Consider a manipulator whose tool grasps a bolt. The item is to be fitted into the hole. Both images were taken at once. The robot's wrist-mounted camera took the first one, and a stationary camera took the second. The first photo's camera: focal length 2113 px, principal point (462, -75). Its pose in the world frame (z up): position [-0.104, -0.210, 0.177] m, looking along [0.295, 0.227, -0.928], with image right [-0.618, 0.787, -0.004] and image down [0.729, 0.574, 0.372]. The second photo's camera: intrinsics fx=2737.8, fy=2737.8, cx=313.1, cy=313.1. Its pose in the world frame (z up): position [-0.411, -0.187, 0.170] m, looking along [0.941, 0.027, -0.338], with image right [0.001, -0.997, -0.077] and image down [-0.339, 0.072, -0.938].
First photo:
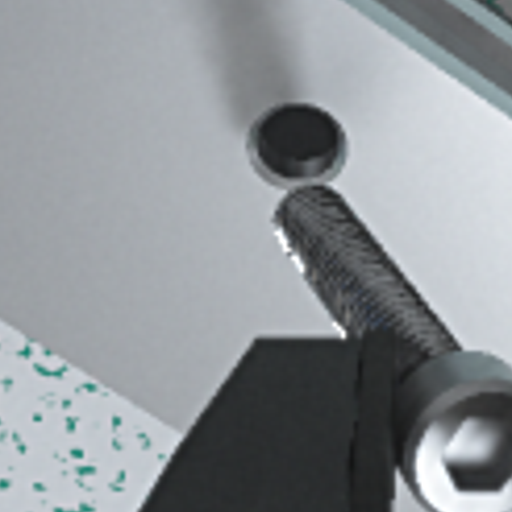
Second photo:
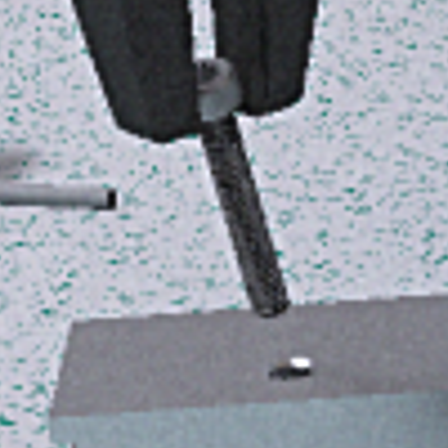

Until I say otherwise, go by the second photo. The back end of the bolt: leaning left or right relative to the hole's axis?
left

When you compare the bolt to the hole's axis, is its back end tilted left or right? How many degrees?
9 degrees left

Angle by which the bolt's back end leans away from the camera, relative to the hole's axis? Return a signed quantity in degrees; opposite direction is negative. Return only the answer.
-18

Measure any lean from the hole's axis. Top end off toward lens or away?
toward

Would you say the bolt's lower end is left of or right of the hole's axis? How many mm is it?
1.8 mm left
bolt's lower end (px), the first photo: (310, 217)
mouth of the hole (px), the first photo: (297, 147)
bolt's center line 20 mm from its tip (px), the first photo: (380, 314)
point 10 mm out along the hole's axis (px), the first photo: (287, 208)
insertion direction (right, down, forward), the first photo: [0.00, -0.37, 0.93]
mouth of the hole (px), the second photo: (289, 369)
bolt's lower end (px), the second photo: (271, 308)
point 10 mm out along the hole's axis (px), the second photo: (284, 306)
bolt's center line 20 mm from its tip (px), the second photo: (239, 201)
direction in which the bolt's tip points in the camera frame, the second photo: [0.22, 0.76, 0.61]
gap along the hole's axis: 9.9 mm
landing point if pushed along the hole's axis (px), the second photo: (277, 371)
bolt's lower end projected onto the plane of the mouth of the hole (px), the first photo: (318, 156)

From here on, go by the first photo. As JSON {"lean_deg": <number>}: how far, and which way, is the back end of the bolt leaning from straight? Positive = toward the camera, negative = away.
{"lean_deg": 12}
